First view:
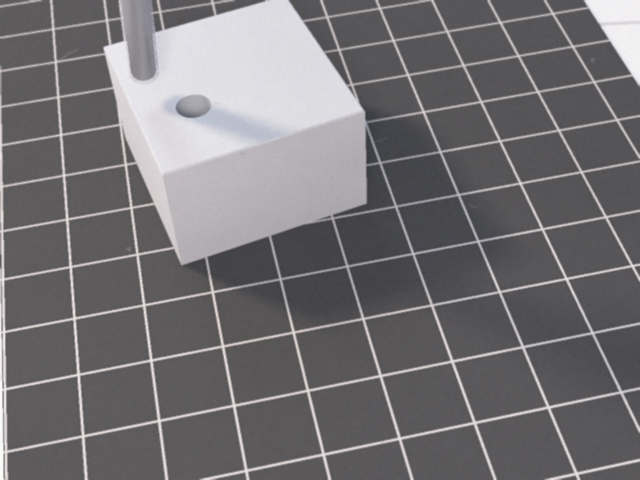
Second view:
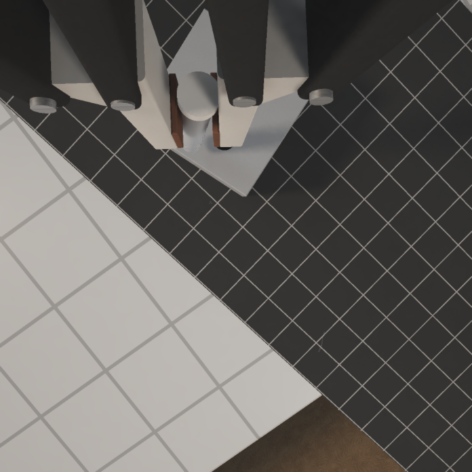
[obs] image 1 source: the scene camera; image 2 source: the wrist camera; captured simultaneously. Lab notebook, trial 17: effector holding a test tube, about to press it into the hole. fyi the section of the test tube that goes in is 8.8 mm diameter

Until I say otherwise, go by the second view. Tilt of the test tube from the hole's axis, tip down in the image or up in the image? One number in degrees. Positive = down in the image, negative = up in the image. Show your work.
Tip at (191, 143)
50 mm back along its center line: (194, 122)
If it were straight, that would be at (179, 122)
The difference has a component of 0.8 px up in the image
At about 3.15 px/mm, that's 0.8 / 3.15 = 0.3 mm
Its top leans asin(0.3 / 50) = 0° that way
=> 0
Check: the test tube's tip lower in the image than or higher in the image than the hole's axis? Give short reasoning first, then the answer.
Tip at (191, 143), hole at (224, 139)
Gap along the axis ≈ 7.4 mm
Pushed straight in, it lands at (192, 145)
Its miss has a component of 6.5 px down in the image
Scale that way ≈ 2.15 px/mm
Offset = 6.5 / 2.15 = 3.0 mm
=> Lower
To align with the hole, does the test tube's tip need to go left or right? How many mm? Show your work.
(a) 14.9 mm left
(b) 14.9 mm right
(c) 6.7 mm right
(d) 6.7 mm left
Tip at (191, 143), hole at (224, 139)
Gap along the axis ≈ 7.4 mm
Pushed straight in, it lands at (192, 145)
Its miss has a component of 31.6 px left
Scale that way ≈ 2.12 px/mm
Offset = 31.6 / 2.12 = 14.9 mm
=> b
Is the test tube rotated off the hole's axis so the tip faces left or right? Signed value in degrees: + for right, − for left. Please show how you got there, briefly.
Tip at (191, 143)
50 mm back along its center line: (194, 122)
If it were straight, that would be at (179, 122)
The difference has a component of 15.1 px right
At about 3.09 px/mm, that's 15.1 / 3.09 = 4.9 mm
Its top leans asin(4.9 / 50) = 6° that way, so its tip points left
=> -6
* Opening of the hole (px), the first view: (193, 106)
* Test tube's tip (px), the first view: (144, 75)
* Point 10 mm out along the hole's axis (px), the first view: (188, 79)
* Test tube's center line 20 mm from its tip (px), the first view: (137, 21)
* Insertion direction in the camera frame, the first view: [0.04, 0.67, 0.74]
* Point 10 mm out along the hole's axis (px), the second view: (224, 136)
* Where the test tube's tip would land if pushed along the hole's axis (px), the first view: (148, 94)
